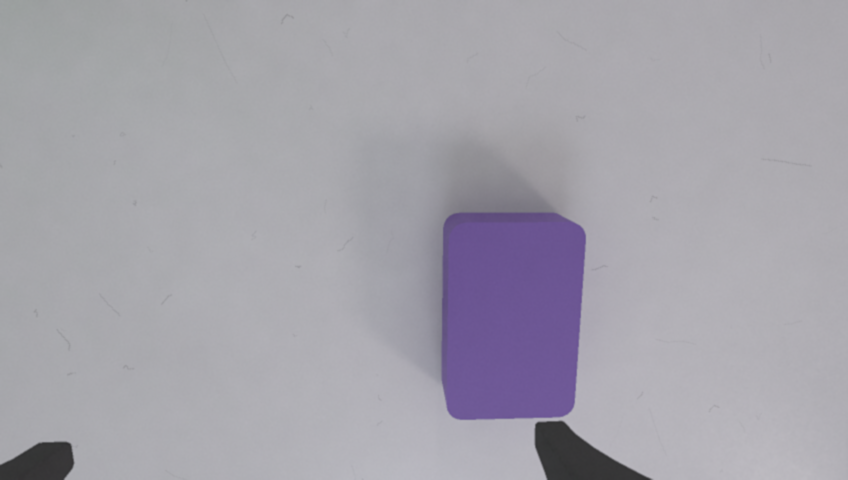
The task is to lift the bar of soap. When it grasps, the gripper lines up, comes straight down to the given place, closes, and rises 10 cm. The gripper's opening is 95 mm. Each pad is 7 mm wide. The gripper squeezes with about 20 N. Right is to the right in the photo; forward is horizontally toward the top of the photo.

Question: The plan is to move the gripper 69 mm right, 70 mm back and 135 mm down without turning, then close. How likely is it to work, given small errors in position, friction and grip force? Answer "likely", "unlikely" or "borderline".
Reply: unlikely
